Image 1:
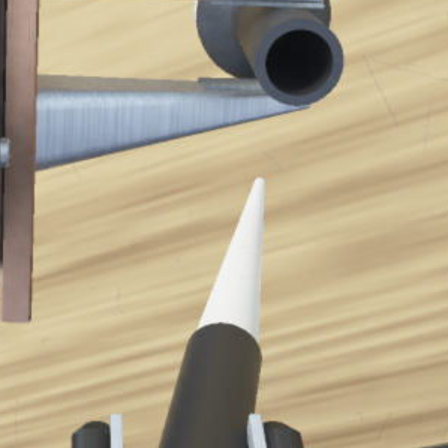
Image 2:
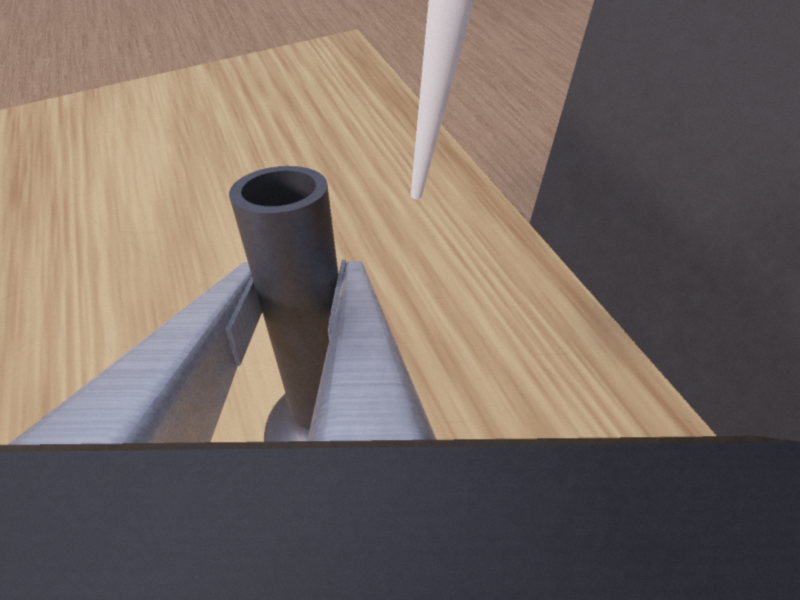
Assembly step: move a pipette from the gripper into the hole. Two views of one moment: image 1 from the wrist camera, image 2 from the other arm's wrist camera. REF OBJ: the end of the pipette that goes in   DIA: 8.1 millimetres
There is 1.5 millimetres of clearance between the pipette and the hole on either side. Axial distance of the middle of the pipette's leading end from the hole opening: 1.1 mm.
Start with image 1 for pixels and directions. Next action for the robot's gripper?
Tilt the pipette's tail end 9° to the right and 7° toward the top of the picture, pivoting on its tip. Shift the pipette 5.6 mm to the right and 20.5 mm toward the top of the picture. Then push it straight in.
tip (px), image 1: (259, 182)
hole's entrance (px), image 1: (299, 62)
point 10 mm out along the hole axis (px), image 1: (307, 73)
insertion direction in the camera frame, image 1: [0.08, -0.28, 0.96]
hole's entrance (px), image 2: (278, 187)
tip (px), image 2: (416, 195)
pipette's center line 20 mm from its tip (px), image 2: (442, 49)
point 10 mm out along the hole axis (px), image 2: (265, 121)
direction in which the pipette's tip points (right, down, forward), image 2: [-0.12, 0.64, 0.76]
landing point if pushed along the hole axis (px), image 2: (416, 202)
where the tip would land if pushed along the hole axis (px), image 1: (259, 180)

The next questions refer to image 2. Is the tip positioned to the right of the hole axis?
yes

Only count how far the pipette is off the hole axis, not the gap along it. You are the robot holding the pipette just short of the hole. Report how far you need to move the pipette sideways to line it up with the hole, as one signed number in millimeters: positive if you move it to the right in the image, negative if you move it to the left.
-19.9 mm

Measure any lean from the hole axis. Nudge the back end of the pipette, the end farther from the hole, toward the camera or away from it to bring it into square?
Away from it

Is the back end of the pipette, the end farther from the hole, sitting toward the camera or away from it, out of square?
Toward the camera
